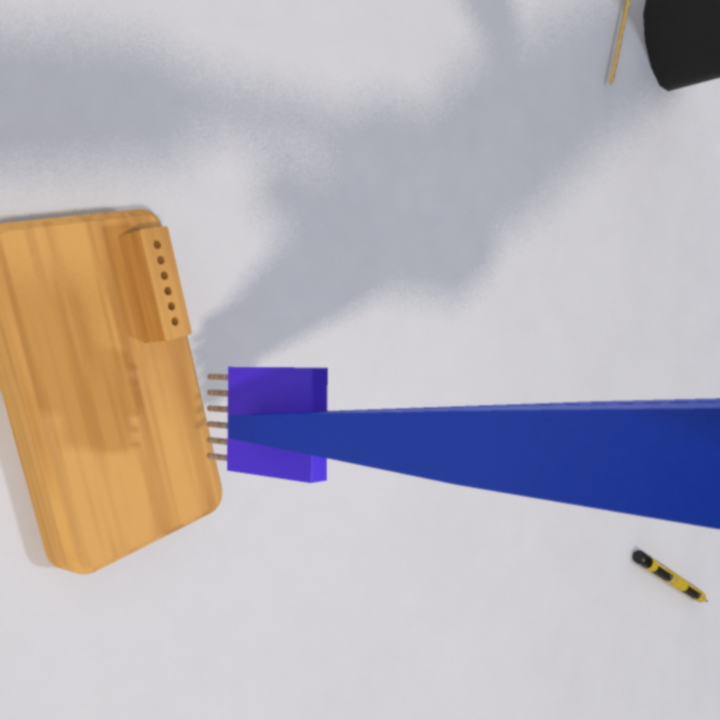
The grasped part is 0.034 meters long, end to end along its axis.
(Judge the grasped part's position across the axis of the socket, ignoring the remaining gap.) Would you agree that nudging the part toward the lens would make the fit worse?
No
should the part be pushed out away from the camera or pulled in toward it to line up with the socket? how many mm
pulled in toward the camera, 3 mm
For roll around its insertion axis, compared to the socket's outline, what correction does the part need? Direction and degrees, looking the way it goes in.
Counterclockwise 15°
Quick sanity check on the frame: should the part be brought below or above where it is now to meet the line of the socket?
Above
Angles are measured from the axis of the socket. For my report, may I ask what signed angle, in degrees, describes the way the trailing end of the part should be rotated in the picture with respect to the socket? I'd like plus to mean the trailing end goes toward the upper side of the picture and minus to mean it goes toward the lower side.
+2°
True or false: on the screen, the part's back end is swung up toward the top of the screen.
False
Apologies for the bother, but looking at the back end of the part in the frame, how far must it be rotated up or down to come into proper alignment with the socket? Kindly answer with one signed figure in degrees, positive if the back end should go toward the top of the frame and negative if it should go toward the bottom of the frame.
+2°
